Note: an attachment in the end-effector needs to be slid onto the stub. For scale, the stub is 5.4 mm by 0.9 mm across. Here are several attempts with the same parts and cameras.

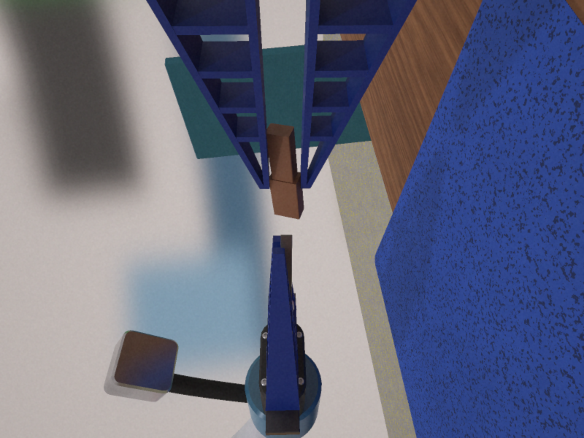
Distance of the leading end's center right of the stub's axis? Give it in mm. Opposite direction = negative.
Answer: 1

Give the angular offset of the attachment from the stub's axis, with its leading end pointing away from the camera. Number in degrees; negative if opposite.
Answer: -4

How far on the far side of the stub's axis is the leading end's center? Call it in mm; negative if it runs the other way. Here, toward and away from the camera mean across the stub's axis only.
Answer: 0

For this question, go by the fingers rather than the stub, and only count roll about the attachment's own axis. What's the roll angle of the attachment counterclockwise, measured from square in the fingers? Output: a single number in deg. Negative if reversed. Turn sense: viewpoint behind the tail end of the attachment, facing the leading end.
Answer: -20

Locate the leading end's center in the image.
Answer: (289, 211)

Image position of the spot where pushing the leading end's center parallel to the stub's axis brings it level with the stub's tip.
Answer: (289, 234)

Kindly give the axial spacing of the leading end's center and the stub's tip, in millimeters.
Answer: 17

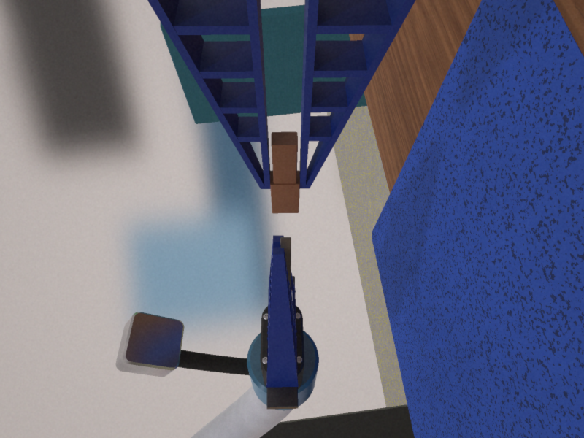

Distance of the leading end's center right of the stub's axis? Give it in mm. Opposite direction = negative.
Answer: 0

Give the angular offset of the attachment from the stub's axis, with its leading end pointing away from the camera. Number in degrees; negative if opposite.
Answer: 0

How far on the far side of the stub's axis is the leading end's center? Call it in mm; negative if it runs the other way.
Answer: 0

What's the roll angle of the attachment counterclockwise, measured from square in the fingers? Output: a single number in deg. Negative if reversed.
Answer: 0

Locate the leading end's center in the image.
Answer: (285, 206)

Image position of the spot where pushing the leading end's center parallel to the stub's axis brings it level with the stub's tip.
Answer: (285, 237)

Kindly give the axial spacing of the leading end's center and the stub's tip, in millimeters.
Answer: 27

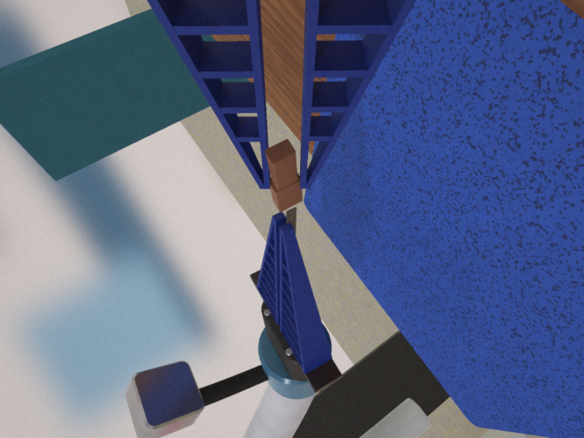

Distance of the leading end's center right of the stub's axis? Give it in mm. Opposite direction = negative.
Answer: -2

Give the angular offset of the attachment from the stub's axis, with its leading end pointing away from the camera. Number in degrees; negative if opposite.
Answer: 11

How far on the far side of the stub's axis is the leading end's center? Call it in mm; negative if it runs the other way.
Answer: -4

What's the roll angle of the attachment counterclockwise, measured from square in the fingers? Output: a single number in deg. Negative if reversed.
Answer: 27

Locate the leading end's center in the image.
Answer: (287, 200)

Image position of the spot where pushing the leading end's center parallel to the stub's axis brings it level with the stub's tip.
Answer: (287, 216)

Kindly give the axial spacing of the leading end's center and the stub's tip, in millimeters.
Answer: 13

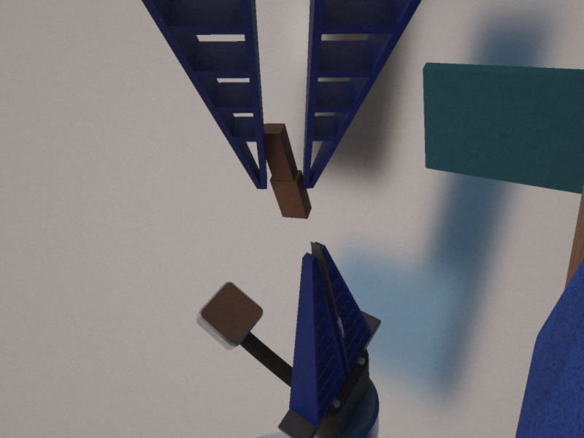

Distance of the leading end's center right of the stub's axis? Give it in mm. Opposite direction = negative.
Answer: -4

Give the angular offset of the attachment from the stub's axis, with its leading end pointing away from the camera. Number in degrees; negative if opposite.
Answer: -4

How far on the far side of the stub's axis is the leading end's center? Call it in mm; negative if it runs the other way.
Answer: 4

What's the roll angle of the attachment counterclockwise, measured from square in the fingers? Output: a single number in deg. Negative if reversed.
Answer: -19

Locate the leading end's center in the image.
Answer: (297, 212)

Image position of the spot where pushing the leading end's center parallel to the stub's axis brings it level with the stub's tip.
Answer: (304, 239)

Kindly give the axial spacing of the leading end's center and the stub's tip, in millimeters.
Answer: 18

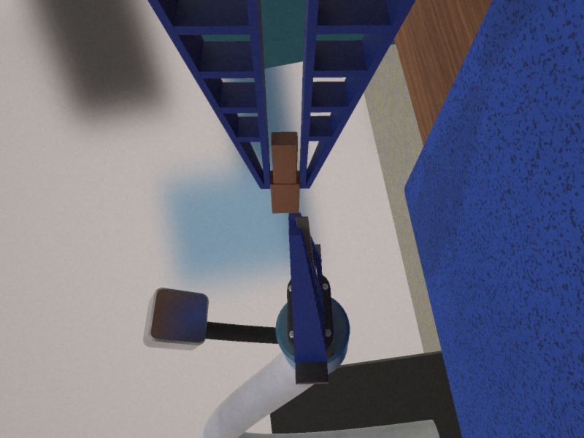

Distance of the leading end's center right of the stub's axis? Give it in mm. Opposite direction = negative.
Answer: -6

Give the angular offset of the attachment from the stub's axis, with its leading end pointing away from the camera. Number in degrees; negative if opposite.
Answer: -6

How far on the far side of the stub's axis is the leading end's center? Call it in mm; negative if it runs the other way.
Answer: 5

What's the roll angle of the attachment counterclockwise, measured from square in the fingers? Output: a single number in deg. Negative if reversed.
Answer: 0

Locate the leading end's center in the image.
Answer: (285, 206)

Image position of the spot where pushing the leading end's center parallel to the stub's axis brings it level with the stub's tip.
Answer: (285, 208)

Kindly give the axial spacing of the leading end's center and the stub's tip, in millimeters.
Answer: 2

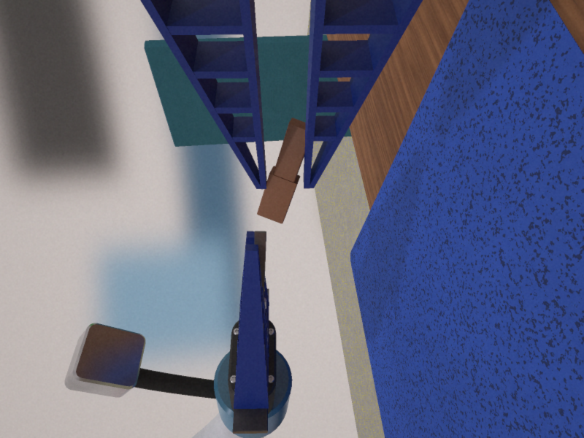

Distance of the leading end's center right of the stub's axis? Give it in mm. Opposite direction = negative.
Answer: 4

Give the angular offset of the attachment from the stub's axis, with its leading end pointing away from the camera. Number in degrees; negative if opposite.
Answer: -15

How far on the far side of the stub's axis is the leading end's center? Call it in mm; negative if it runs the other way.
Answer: 0

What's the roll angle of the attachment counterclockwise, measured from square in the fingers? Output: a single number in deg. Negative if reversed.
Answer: -14

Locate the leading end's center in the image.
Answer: (271, 215)

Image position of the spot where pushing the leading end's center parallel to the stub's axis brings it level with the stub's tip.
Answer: (270, 231)

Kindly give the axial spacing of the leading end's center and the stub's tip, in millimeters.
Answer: 12

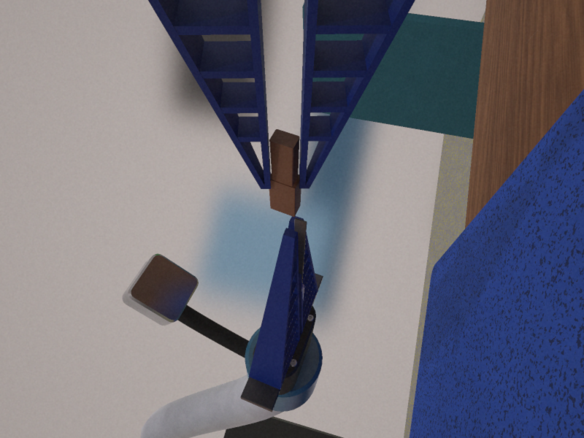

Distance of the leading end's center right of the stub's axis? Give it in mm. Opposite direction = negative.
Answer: -7

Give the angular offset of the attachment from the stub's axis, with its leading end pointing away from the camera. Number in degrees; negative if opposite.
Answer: 0

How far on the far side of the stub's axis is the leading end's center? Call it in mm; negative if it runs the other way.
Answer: 6

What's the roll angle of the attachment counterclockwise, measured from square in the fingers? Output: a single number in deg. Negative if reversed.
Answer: -24

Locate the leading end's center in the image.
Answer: (285, 206)

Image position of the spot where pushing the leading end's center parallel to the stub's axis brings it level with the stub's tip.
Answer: (285, 207)

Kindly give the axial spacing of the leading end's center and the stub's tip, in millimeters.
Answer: 0
